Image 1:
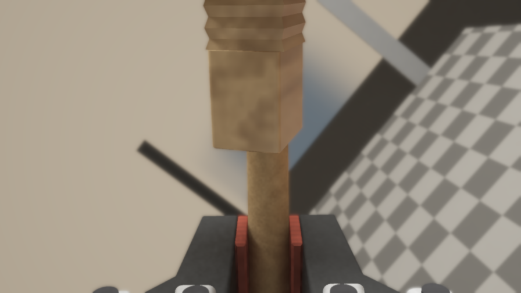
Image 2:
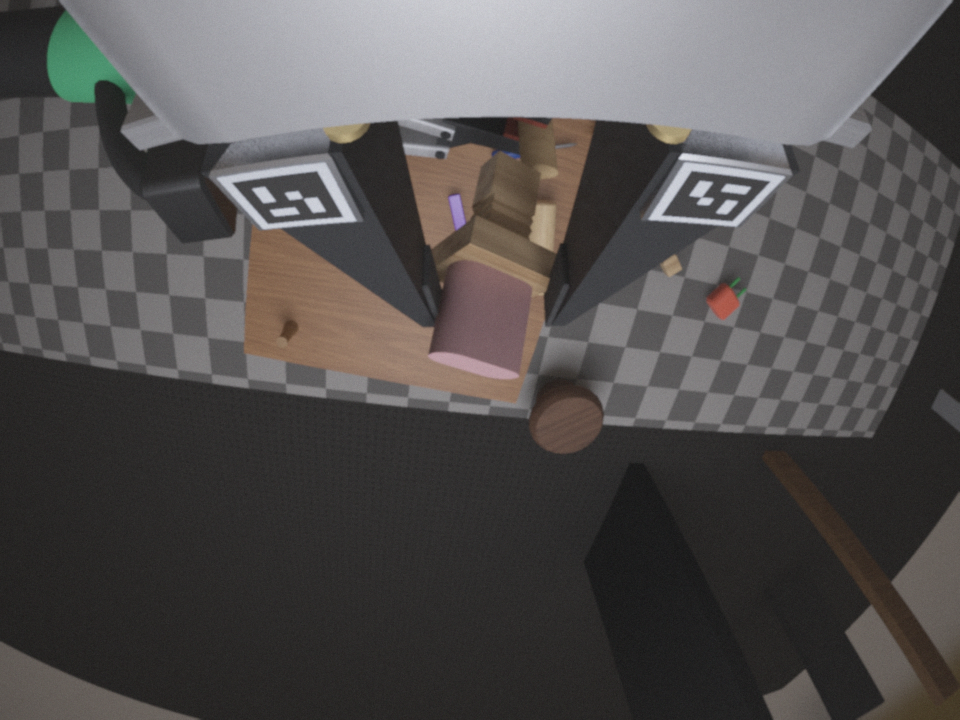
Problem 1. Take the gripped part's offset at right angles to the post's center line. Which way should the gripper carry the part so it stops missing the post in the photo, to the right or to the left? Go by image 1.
It should carry it to the right.
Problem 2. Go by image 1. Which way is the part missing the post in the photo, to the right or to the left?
It's missing it to the left.
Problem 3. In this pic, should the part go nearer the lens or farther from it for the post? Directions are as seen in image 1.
Farther
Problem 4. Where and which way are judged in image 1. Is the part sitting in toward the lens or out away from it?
in
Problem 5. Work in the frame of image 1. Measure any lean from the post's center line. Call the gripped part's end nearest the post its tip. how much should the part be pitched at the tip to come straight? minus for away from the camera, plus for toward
+11°
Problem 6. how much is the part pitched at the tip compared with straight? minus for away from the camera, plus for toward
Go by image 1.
-11°
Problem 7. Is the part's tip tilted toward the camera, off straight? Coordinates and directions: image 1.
No.
